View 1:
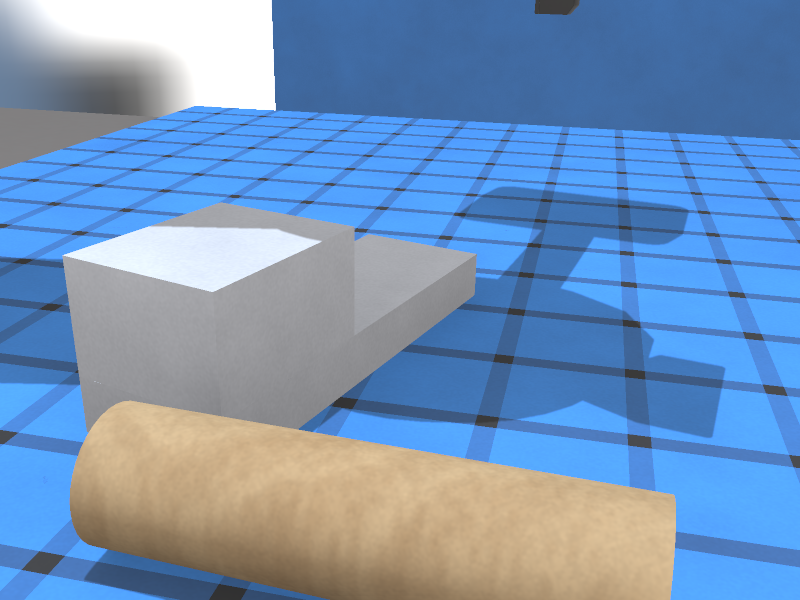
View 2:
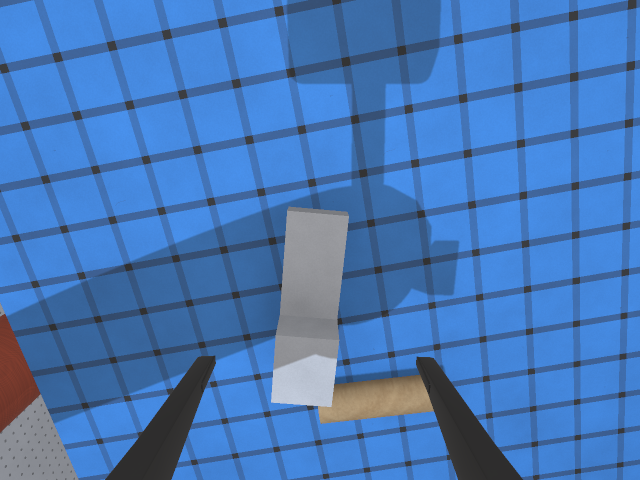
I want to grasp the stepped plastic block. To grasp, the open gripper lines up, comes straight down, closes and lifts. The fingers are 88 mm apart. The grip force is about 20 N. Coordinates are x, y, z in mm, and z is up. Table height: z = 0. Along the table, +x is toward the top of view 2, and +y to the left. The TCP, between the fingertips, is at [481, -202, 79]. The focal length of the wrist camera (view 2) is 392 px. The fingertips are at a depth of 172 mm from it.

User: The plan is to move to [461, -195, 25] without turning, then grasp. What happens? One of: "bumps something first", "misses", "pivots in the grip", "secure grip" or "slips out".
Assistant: secure grip
